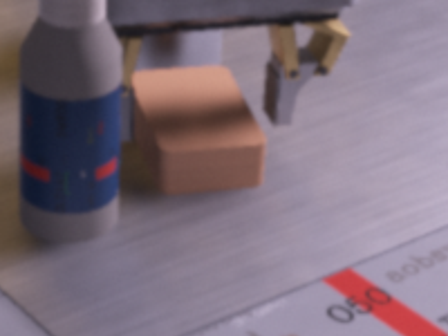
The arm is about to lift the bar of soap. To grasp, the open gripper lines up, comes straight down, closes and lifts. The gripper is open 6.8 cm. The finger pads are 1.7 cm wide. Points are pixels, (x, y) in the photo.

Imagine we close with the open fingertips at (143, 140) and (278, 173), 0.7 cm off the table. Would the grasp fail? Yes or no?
Yes
